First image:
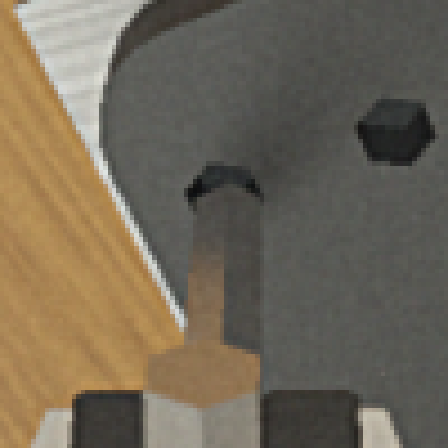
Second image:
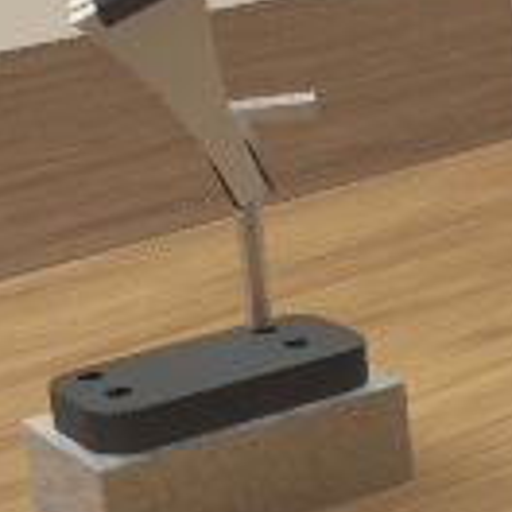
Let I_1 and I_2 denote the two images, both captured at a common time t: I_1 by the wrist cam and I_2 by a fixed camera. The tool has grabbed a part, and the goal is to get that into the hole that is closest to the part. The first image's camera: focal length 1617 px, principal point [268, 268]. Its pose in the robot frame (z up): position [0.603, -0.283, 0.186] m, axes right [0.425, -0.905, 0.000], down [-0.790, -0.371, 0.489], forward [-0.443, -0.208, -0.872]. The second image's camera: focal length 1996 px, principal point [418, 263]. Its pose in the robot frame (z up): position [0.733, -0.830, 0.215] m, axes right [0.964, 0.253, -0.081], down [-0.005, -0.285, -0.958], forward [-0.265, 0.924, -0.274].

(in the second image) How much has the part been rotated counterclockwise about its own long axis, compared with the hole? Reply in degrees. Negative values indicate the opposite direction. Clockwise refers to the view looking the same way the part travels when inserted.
-23
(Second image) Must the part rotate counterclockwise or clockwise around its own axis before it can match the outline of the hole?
counterclockwise
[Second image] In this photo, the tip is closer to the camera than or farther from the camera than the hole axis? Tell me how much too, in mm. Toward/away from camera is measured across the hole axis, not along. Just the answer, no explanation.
closer, 0.6 mm
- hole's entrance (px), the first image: [224, 197]
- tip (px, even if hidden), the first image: [229, 214]
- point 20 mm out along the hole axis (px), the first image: [218, 298]
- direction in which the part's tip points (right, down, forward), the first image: [0.00, -0.49, 0.87]
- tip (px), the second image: [260, 326]
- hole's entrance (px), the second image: [264, 330]
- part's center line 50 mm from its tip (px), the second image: [242, 159]
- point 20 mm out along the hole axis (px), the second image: [257, 264]
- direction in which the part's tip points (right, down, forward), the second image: [0.08, 0.96, 0.27]
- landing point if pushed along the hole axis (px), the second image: [260, 331]
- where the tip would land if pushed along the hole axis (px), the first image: [229, 208]
